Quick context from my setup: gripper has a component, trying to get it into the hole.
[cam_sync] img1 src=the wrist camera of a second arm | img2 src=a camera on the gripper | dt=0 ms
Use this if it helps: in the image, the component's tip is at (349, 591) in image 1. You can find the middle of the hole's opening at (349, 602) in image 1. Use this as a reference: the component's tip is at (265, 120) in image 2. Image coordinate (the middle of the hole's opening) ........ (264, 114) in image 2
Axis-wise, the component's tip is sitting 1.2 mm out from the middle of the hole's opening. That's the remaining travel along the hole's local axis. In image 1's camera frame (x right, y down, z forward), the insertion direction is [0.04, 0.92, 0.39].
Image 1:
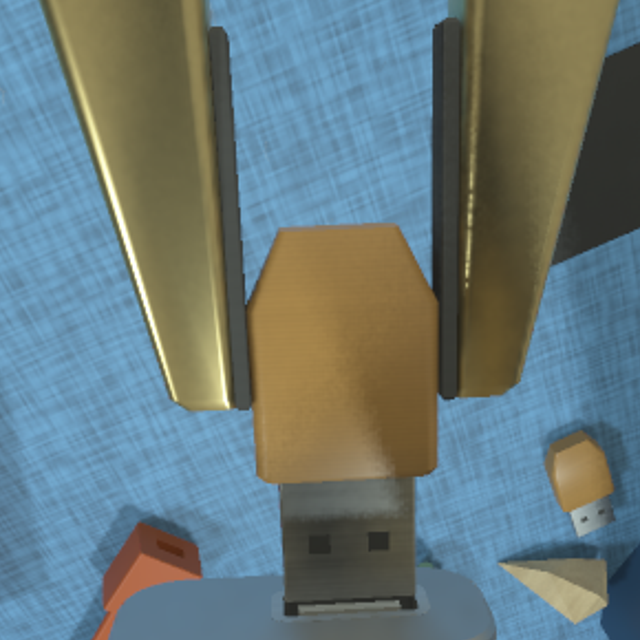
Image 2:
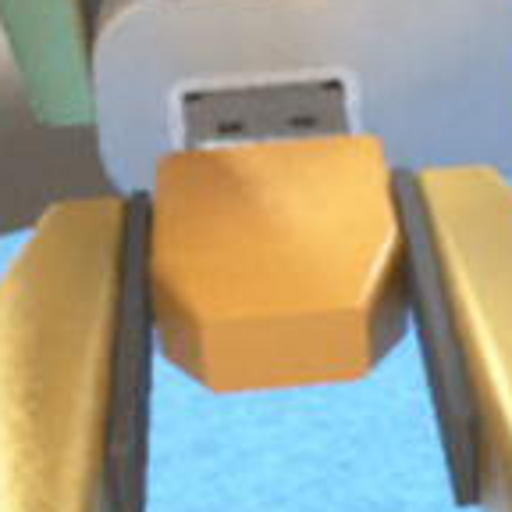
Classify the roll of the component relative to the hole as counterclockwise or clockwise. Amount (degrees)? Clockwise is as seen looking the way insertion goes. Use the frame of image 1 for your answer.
0°
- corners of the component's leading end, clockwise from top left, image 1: (284, 585), (410, 578), (416, 597), (285, 604)
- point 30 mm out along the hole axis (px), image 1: (339, 270)
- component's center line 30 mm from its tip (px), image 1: (338, 256)
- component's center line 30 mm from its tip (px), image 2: (284, 330)
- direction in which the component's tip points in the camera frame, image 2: [-0.09, -0.32, 0.94]
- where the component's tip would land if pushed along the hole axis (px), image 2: (264, 114)
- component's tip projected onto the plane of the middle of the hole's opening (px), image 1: (349, 602)
